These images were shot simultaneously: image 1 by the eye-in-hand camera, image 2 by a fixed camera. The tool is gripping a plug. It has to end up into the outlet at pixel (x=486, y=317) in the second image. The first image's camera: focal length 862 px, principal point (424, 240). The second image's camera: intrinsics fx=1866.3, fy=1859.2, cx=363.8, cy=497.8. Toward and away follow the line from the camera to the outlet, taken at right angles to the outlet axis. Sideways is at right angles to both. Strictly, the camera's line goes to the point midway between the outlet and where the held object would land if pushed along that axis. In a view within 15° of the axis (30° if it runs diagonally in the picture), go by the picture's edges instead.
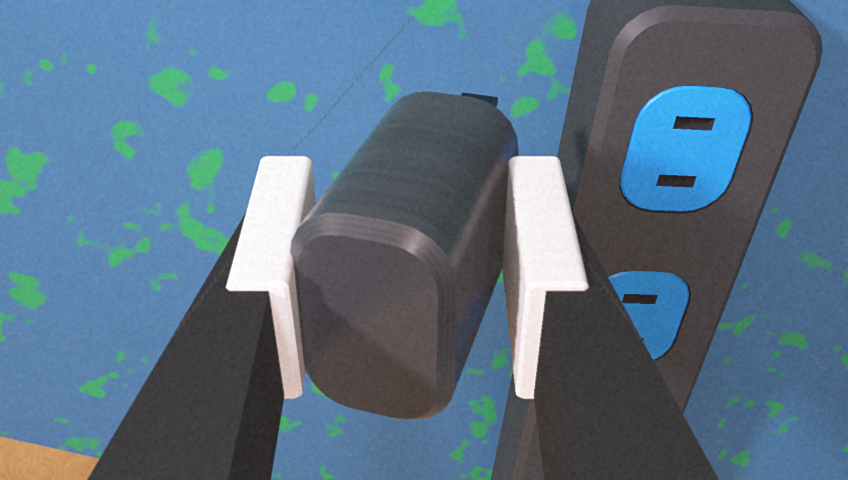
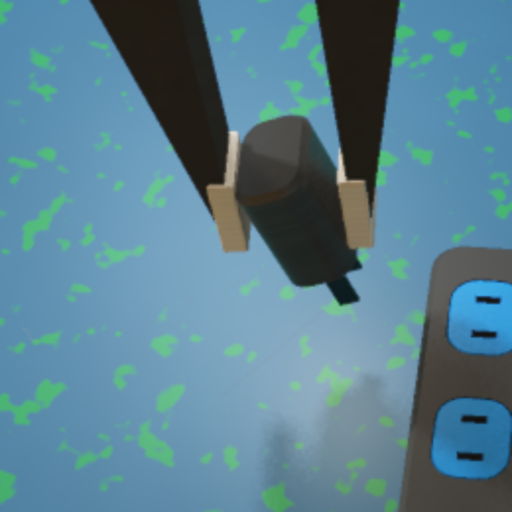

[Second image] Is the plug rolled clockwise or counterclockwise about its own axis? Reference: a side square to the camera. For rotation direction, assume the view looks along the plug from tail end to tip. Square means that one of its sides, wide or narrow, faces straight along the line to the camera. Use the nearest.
Clockwise
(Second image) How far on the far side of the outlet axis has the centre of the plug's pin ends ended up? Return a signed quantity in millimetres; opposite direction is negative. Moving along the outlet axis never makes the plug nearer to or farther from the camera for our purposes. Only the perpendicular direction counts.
+10.7
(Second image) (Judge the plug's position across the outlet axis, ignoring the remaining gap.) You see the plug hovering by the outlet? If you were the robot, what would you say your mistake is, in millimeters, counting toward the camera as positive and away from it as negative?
-10.7 mm
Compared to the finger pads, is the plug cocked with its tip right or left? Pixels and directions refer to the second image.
Right
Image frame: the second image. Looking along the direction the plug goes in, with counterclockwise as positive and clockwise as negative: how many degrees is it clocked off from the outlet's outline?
5°
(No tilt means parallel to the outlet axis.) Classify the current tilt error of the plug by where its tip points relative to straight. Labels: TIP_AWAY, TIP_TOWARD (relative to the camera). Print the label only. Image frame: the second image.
TIP_TOWARD
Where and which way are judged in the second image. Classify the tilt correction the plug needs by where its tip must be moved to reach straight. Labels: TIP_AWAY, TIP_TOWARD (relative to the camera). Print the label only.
TIP_AWAY
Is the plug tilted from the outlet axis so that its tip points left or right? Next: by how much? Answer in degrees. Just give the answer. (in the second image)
Right, 19°
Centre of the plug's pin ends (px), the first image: (479, 130)
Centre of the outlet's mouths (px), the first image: (684, 152)
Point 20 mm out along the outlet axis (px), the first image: (718, 214)
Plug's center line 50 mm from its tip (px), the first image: (387, 297)
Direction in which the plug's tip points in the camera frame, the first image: [0.29, -0.54, 0.79]
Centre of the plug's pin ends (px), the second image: (351, 286)
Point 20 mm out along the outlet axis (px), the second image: (486, 274)
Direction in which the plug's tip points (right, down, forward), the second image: [0.38, 0.54, 0.75]
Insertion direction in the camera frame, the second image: [0.05, 0.53, 0.85]
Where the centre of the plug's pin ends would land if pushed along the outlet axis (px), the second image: (352, 294)
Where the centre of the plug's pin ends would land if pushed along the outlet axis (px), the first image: (476, 119)
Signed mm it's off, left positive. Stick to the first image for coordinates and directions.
33.0 mm
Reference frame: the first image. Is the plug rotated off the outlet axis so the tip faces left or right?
Right
